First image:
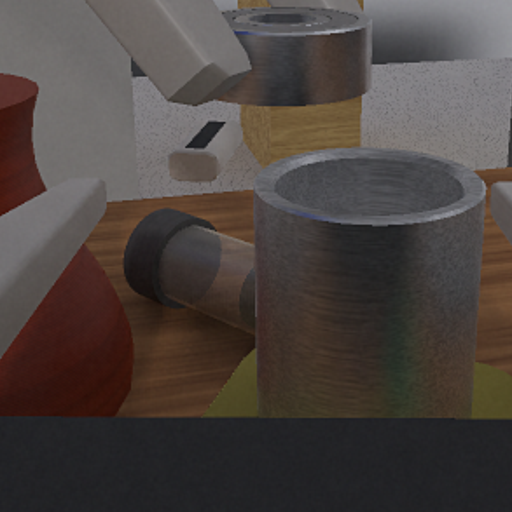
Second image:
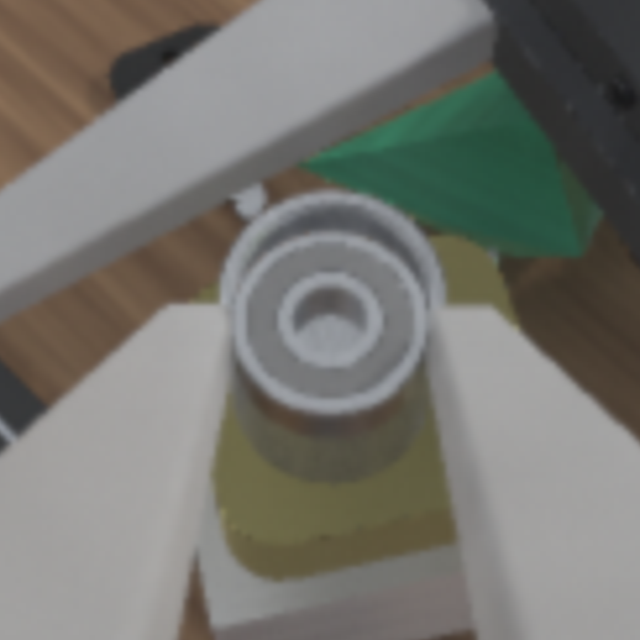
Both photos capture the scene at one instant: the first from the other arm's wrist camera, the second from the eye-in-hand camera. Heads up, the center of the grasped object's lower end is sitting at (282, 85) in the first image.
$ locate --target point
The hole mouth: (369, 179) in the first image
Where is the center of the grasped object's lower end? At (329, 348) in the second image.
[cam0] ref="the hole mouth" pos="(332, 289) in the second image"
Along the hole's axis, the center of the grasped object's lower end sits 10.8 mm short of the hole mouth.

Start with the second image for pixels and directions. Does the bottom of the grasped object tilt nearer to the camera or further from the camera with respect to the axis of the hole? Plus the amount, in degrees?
0°
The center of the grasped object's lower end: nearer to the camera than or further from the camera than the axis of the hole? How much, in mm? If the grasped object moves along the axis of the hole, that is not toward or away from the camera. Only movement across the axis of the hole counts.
Nearer, 13.0 mm
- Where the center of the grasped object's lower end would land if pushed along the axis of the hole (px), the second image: (329, 382)
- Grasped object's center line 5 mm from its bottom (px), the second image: (330, 332)
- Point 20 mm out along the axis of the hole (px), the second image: (333, 217)
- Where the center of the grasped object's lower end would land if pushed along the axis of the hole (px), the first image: (283, 163)
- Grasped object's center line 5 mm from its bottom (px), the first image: (282, 47)
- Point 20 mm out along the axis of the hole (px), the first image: (372, 23)
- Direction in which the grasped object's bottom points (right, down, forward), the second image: [-0.02, 0.44, 0.90]
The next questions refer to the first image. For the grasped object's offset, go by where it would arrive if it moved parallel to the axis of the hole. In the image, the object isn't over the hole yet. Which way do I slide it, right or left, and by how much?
Right, 11.3 mm
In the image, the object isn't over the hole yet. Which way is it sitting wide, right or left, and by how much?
Left, 11.3 mm
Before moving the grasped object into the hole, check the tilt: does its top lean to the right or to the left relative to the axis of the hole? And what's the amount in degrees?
0°
